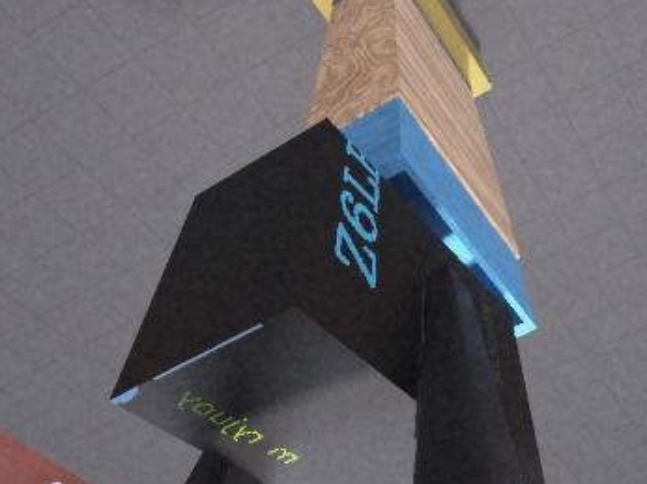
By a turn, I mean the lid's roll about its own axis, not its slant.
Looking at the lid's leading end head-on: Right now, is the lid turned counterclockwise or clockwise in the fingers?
clockwise
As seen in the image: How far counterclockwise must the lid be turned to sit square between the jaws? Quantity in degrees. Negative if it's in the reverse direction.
-2.5
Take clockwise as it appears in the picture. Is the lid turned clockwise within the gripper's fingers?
no
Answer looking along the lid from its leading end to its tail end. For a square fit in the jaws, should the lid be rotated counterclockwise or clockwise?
counterclockwise
